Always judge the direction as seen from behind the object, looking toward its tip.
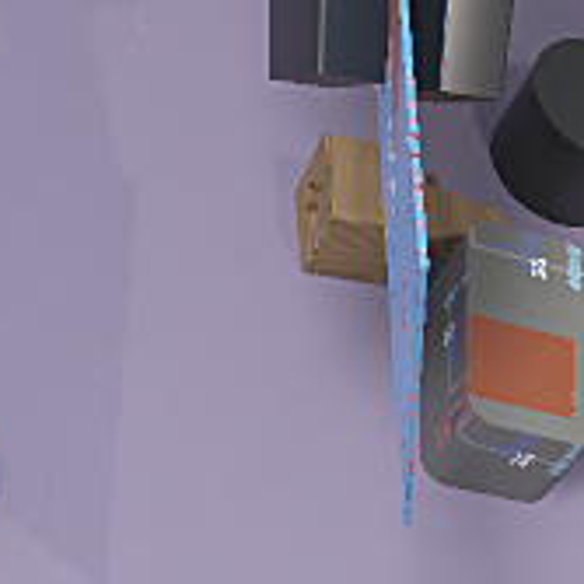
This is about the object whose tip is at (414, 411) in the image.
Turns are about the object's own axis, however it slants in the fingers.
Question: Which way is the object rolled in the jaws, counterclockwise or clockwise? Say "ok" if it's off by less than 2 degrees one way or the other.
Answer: clockwise

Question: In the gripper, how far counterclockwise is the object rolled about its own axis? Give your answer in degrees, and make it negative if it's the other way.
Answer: -17.9
